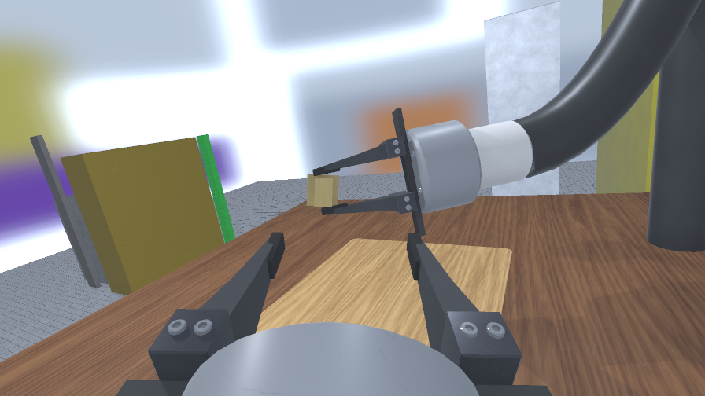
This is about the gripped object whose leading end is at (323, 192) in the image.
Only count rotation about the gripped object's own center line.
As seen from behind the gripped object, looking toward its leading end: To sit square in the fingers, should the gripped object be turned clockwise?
yes
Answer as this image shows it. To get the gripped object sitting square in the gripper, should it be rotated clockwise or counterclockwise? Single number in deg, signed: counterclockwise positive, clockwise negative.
+14
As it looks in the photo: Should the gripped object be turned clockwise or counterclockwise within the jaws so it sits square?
counterclockwise
